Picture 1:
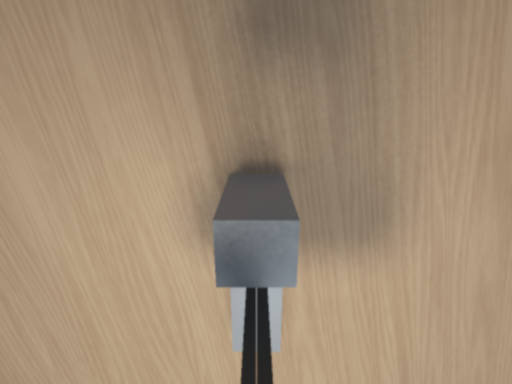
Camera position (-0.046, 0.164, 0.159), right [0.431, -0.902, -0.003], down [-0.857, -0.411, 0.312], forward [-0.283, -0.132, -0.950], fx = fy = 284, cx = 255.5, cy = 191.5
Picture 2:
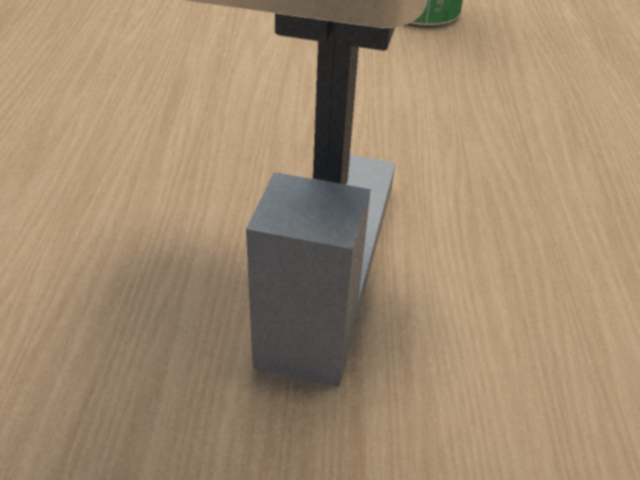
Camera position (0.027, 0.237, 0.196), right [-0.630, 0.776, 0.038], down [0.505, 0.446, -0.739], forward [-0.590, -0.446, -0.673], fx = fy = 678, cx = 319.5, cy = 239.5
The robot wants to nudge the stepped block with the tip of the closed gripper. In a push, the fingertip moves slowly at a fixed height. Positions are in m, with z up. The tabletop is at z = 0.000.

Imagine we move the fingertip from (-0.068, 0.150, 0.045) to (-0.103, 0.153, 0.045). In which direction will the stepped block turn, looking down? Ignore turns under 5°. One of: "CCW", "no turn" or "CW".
CCW
